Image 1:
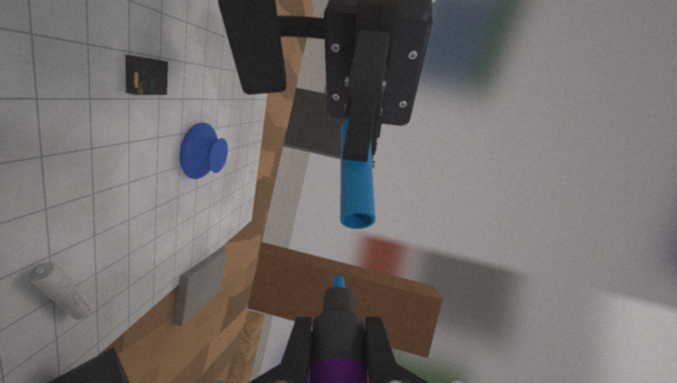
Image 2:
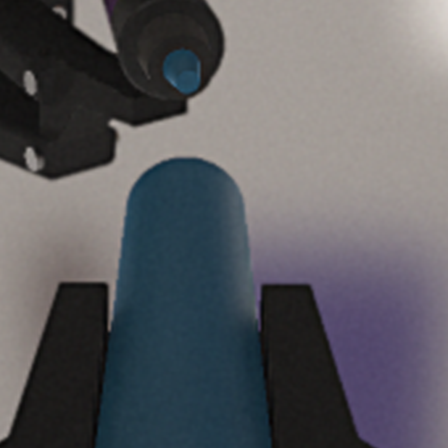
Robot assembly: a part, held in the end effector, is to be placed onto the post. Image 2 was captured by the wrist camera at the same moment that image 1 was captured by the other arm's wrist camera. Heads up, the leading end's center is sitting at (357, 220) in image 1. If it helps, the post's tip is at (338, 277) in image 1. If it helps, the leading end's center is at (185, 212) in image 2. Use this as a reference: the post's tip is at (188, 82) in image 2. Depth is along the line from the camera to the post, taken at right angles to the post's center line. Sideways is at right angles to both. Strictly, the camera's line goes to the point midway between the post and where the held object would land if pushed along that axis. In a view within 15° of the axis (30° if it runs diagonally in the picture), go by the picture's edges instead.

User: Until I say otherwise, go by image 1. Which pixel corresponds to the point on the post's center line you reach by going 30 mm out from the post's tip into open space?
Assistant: (338, 217)
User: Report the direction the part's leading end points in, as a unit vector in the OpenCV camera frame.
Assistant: [-0.01, 0.81, -0.59]
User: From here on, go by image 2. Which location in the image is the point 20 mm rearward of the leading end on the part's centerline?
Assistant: (184, 299)
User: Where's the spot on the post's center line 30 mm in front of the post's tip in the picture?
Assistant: (226, 165)
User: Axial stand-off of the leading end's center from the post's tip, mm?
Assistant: 24.7 mm
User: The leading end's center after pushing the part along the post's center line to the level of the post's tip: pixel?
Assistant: (160, 136)
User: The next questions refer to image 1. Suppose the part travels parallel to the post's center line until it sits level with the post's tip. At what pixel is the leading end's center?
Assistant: (360, 272)
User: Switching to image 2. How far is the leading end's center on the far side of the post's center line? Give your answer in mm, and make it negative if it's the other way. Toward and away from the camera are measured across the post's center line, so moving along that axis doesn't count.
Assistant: 6.3
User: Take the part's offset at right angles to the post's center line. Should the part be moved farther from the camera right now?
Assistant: No
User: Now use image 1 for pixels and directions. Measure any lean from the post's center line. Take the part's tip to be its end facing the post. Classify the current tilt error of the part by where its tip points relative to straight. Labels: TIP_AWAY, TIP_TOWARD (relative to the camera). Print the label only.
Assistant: TIP_AWAY
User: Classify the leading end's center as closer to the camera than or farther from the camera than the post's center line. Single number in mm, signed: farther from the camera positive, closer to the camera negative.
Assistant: -3.8
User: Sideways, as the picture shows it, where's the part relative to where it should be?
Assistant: Too far right
